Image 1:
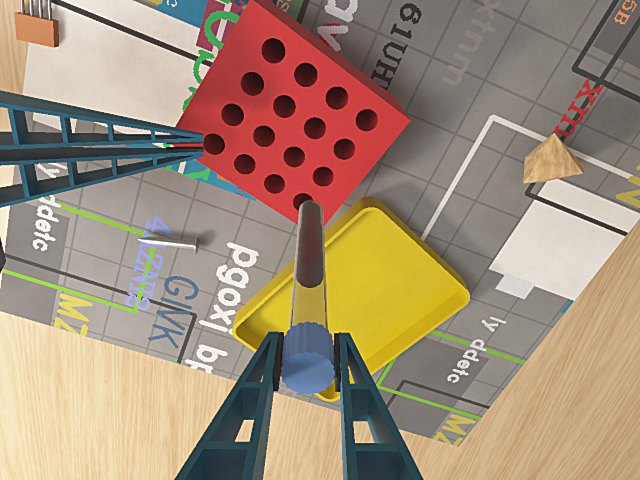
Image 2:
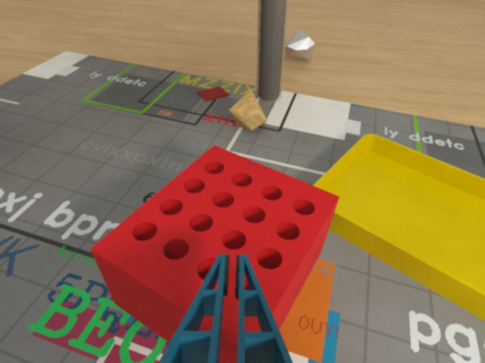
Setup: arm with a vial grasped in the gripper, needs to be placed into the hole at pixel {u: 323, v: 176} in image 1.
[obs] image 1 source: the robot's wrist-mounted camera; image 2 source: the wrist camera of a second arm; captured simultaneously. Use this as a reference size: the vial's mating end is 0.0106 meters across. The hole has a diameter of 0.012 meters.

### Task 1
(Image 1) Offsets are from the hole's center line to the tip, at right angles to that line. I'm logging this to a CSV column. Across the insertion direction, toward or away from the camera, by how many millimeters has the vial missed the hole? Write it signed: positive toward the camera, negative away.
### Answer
7.9

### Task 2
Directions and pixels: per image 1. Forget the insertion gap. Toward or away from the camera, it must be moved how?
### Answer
Away from the camera

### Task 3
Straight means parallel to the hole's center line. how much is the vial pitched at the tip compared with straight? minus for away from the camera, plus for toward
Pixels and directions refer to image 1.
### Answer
-3°

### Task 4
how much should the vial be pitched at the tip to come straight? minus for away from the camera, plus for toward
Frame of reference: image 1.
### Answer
+3°

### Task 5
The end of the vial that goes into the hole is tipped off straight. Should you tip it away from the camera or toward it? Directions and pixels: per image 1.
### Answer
toward

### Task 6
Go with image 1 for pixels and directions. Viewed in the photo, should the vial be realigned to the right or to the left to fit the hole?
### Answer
Right

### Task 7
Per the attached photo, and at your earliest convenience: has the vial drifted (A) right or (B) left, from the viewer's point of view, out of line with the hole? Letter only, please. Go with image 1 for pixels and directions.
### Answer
B

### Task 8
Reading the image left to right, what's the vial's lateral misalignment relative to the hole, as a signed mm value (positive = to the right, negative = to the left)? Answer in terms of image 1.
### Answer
-5.3 mm
